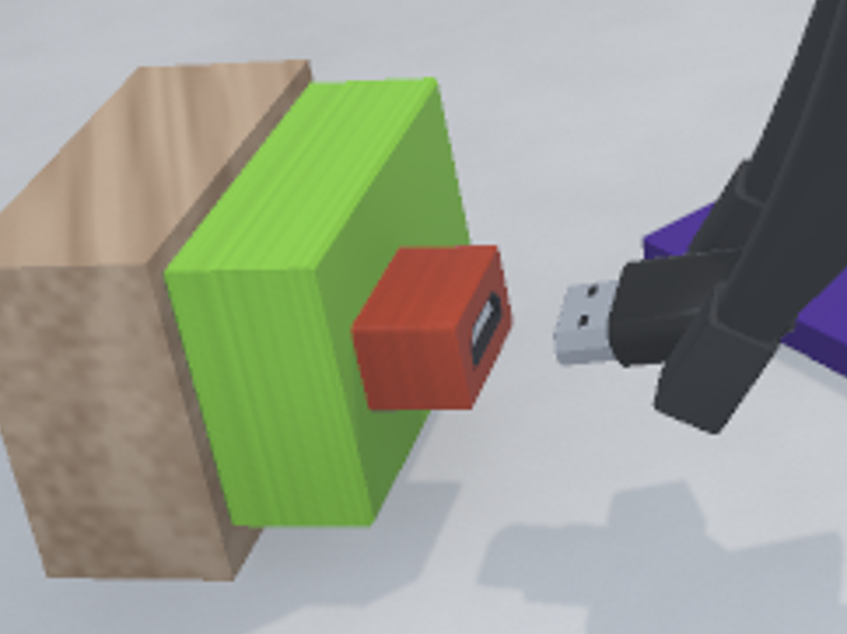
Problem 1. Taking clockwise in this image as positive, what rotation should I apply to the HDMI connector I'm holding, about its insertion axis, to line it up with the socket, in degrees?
+11°
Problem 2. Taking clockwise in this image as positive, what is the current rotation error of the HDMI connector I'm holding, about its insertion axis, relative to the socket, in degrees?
-11°
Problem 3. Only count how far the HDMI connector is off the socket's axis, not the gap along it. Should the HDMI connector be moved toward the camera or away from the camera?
away from the camera
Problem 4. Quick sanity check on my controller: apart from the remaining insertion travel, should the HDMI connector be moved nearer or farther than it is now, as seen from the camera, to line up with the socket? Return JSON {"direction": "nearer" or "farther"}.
{"direction": "farther"}
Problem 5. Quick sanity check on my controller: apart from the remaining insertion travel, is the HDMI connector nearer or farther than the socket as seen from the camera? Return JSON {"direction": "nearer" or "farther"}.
{"direction": "nearer"}
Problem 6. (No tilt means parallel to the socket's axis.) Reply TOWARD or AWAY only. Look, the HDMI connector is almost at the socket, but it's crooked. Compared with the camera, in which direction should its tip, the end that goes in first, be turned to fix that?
TOWARD
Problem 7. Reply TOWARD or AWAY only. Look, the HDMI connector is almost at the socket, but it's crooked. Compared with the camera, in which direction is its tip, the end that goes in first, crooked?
AWAY
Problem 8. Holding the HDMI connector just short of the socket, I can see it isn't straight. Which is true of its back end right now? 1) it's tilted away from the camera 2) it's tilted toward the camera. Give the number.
2
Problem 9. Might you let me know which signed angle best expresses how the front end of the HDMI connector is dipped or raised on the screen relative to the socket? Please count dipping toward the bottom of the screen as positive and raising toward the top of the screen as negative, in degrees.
+5°
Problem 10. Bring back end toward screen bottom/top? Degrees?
Toward screen bottom, 5°
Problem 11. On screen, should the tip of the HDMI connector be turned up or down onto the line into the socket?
up
